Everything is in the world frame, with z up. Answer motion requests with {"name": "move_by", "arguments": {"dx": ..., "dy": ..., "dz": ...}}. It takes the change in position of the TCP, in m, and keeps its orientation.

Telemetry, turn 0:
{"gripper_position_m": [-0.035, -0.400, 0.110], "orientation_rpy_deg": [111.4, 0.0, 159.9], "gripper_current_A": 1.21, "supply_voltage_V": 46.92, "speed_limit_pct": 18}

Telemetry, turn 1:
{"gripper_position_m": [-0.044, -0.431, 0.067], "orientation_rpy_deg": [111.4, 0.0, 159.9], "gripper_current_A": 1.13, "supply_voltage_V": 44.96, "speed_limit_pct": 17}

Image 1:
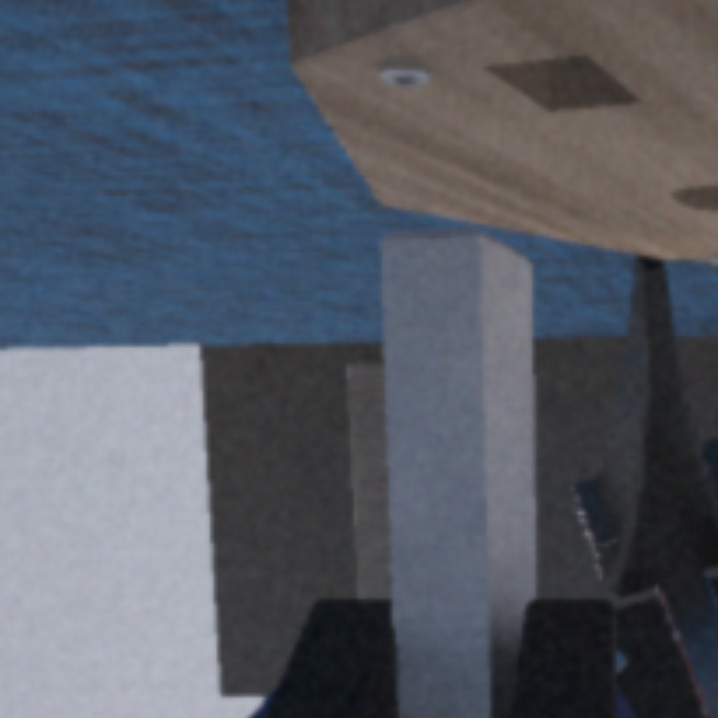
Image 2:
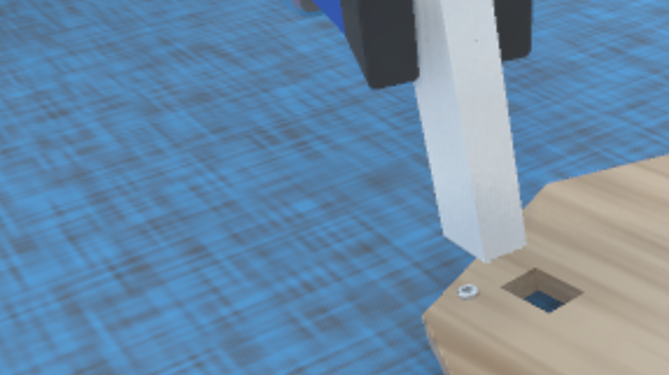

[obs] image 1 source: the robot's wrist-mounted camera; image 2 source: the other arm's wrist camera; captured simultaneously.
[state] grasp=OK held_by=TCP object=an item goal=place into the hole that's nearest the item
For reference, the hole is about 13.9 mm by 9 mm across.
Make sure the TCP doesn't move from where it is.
{"name": "move_by", "arguments": {"dx": 0.000, "dy": 0.000, "dz": 0.000}}

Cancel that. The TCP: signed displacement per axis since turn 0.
[-0.009, -0.031, -0.043]

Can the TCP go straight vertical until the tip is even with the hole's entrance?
{"name": "move_by", "arguments": {"dx": 0.000, "dy": 0.000, "dz": -0.013}}
